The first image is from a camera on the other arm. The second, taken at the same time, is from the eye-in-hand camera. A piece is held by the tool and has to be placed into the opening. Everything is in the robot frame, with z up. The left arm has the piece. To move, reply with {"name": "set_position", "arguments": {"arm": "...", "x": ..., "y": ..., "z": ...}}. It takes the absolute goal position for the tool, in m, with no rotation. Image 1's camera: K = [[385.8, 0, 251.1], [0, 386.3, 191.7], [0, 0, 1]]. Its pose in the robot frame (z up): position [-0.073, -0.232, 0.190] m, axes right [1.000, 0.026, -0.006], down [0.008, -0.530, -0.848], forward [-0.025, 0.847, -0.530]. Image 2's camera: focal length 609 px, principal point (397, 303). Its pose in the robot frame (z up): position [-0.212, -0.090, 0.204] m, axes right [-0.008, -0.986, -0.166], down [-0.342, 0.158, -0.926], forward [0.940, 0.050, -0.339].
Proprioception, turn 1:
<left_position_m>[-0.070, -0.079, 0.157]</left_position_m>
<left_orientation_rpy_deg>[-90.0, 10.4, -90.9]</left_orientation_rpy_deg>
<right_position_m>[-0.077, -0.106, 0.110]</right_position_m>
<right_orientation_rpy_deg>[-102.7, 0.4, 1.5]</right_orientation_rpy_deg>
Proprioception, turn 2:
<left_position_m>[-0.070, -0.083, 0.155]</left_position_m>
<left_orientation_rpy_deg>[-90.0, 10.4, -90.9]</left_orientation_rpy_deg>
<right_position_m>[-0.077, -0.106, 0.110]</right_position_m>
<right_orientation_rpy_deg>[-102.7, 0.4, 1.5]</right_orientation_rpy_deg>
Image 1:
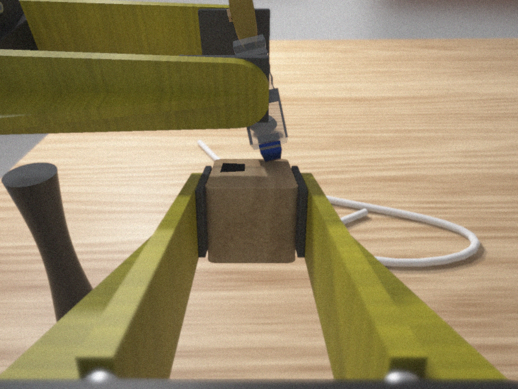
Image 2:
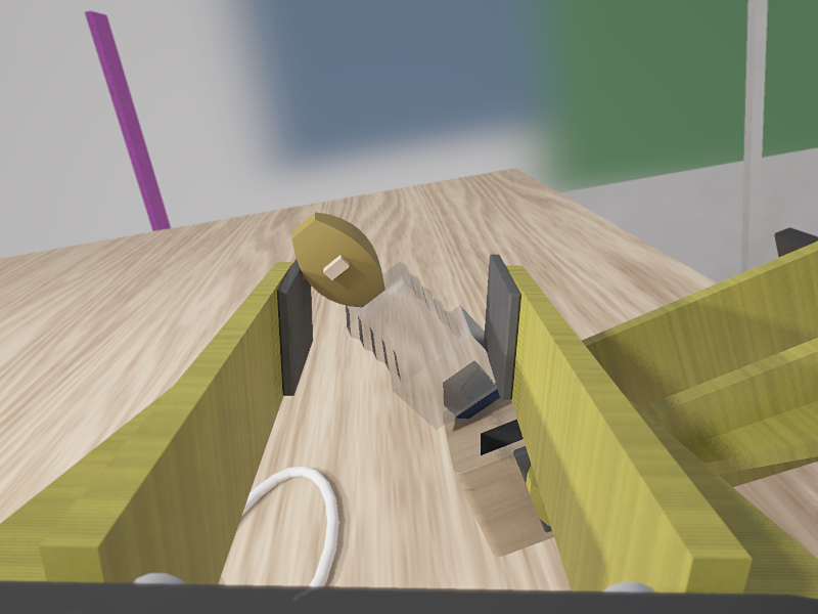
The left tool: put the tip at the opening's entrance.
{"name": "set_position", "arguments": {"arm": "left", "x": -0.085, "y": -0.086, "z": 0.154}}
